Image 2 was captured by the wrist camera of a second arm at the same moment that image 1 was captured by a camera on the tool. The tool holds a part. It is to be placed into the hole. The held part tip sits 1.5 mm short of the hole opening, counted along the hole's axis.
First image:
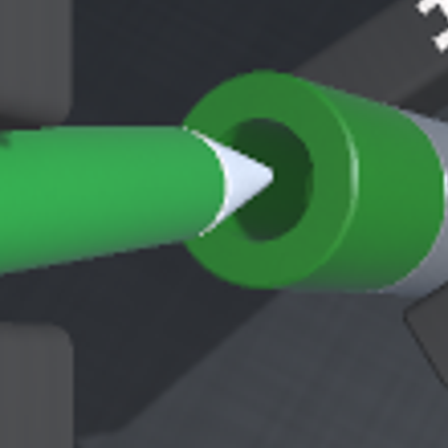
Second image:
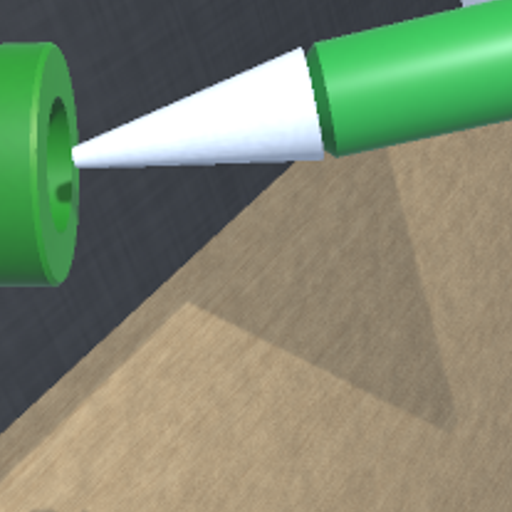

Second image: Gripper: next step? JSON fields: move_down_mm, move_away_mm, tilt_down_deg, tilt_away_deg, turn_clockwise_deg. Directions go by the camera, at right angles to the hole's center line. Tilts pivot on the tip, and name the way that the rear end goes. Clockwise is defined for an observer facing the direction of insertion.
{"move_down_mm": 0.6, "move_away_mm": 1.1, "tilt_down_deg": 11, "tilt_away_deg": 3, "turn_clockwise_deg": 0}
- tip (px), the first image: (262, 176)
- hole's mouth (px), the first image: (258, 180)
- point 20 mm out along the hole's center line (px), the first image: (133, 158)
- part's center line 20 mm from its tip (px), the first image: (174, 184)
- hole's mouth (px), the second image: (60, 165)
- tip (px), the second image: (75, 158)
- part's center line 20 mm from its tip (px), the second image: (316, 103)
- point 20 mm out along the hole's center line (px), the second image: (300, 161)
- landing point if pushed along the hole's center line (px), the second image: (57, 158)
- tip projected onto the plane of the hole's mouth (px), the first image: (270, 177)
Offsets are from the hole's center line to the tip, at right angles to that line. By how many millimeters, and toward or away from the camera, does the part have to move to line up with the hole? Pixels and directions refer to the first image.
1 mm away from the camera.
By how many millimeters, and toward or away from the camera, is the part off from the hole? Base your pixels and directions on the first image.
1 mm toward the camera.
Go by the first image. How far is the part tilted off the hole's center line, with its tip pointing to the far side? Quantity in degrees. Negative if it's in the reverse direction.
+10
